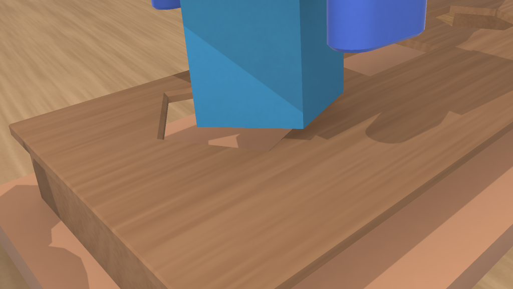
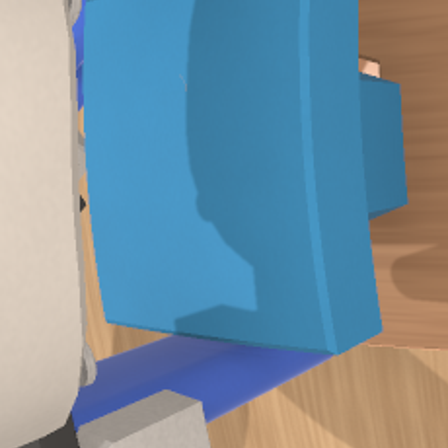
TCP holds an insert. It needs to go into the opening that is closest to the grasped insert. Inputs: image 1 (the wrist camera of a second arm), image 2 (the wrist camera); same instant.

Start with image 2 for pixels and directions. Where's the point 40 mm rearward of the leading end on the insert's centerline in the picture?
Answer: x=206, y=155

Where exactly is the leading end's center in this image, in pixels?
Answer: x=339, y=147

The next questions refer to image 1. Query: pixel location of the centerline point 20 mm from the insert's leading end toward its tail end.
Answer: x=257, y=18

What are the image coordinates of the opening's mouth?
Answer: x=232, y=110

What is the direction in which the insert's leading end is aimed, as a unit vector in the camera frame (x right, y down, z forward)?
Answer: [0.07, 0.90, 0.44]

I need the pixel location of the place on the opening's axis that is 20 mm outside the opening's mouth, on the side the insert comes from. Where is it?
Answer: x=229, y=30

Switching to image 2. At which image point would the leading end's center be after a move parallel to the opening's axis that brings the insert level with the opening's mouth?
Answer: x=344, y=146

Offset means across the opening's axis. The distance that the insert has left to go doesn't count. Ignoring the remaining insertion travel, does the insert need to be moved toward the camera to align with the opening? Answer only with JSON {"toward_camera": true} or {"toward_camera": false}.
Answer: {"toward_camera": false}

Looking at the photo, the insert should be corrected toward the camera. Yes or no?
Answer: No

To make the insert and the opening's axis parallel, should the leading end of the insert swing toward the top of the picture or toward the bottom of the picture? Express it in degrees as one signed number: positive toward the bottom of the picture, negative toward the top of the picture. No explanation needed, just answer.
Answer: -6

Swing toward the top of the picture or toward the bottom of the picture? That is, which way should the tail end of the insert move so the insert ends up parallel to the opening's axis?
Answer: Down

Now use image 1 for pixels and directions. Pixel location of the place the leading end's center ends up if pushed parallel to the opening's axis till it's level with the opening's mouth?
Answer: x=263, y=108

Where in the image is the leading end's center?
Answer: x=263, y=100

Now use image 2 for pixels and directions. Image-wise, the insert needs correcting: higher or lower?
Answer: Higher

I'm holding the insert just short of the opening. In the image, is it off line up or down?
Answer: down

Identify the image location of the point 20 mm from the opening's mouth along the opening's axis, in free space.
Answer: x=261, y=138

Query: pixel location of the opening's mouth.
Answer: x=319, y=126

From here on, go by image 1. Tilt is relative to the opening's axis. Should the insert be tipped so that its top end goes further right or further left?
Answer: right

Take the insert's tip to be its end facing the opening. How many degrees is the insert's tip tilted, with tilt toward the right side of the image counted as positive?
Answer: 4°
